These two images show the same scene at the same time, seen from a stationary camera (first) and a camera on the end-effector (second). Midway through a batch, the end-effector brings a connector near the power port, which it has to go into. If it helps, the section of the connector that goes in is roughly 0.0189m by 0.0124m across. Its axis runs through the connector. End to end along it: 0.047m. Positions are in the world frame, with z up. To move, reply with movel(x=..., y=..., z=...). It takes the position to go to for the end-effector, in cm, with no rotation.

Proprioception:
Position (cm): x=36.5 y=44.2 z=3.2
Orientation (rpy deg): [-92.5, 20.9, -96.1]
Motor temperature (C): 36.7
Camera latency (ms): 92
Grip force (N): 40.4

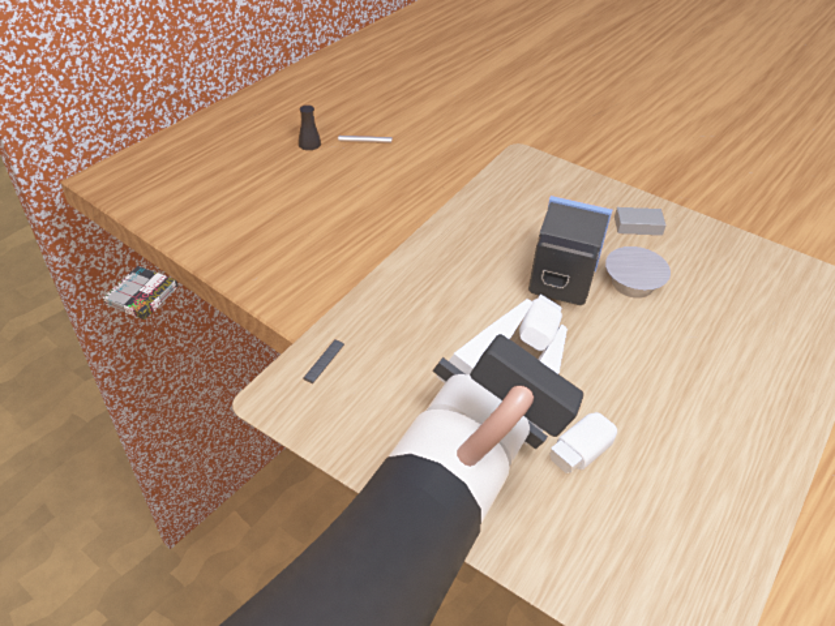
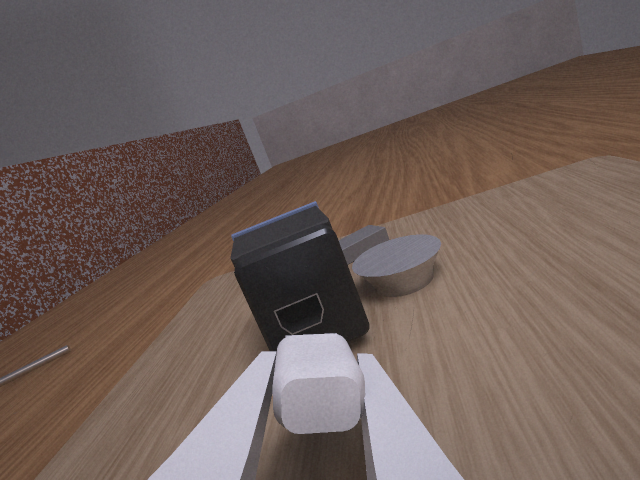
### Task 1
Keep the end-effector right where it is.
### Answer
movel(x=36.5, y=44.2, z=3.2)
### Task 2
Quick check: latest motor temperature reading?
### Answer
36.7 C
